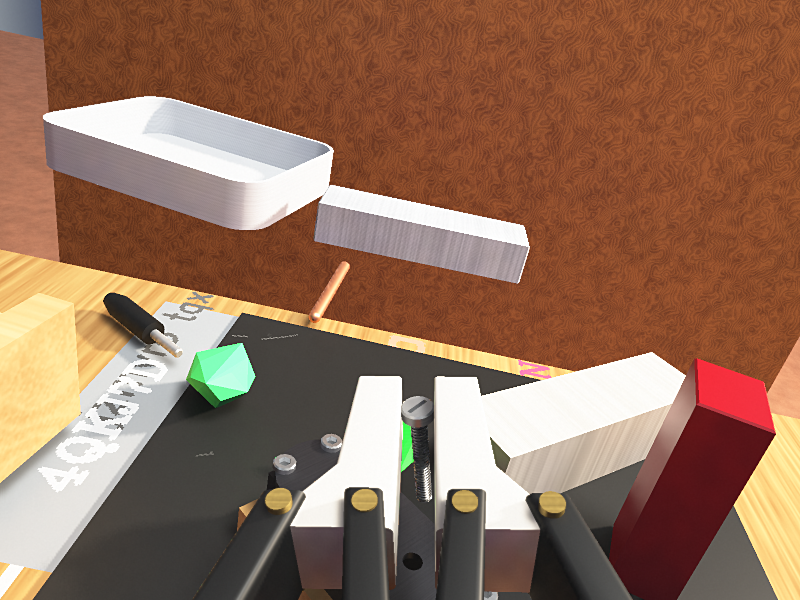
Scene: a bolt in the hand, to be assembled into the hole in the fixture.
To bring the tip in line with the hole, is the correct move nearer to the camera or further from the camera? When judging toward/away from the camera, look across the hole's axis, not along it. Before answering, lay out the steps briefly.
Tip at (424, 496), hole at (412, 561)
Gap along the axis ≈ 14.3 mm
Pushed straight in, it lands at (412, 536)
Its miss has a component of 23.2 px further from the camera
Scale that way ≈ 3.23 px/mm
Offset = 23.2 / 3.23 = 7.2 mm
Answer: nearer
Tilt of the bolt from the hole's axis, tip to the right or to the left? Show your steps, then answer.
Tip at (424, 496)
20 mm back along its center line: (419, 436)
If it were straight, that would be at (441, 434)
The difference has a component of 20.3 px to the left
At about 4.37 px/mm, that's 20.3 / 4.37 = 4.6 mm
Its top leans asin(4.6 / 20) = 13° that way, so its tip points to the right
Answer: right
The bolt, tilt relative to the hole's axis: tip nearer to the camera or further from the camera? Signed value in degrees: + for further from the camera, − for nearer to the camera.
7
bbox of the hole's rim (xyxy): [402, 552, 422, 570]
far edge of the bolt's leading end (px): (425, 490)
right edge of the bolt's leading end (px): (431, 497)
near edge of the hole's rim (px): (410, 569)
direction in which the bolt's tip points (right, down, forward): [0.06, 0.86, 0.51]
